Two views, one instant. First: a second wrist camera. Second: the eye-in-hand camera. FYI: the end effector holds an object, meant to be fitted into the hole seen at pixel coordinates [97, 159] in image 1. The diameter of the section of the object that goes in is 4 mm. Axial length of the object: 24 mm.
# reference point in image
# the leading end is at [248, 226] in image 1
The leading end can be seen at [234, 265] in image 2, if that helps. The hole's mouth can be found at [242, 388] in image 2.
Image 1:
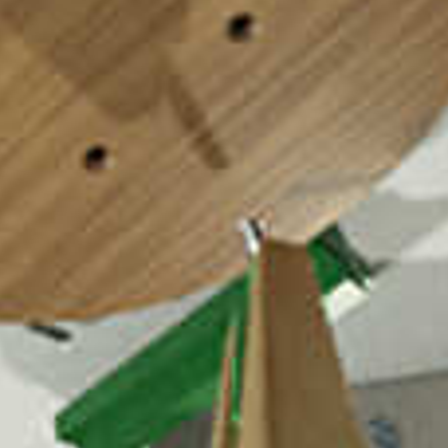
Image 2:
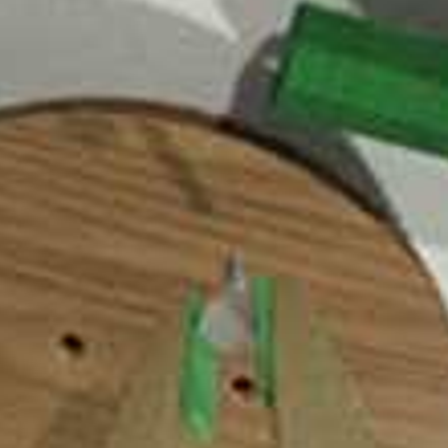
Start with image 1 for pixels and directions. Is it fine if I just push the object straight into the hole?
Not yet. Shift the object 22.4 mm left and 18.6 mm towards the camera. Then push it straight in.
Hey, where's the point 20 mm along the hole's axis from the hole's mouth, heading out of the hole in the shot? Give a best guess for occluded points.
[113, 241]
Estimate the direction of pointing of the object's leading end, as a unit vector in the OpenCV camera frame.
[-0.26, -0.57, 0.78]
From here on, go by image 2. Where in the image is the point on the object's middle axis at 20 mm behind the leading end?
[230, 314]
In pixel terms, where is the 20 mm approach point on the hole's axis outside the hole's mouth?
[239, 444]
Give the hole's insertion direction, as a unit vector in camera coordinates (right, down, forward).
[0.02, -0.21, 0.98]
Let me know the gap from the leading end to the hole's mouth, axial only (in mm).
6.9 mm
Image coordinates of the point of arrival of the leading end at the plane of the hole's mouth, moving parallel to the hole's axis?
[235, 251]
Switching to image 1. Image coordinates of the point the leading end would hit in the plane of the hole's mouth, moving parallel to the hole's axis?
[239, 200]
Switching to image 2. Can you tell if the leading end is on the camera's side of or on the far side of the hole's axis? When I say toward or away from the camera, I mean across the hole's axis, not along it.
camera's side
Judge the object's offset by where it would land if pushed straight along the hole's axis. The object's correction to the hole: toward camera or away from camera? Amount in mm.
Away from camera, 28.9 mm.
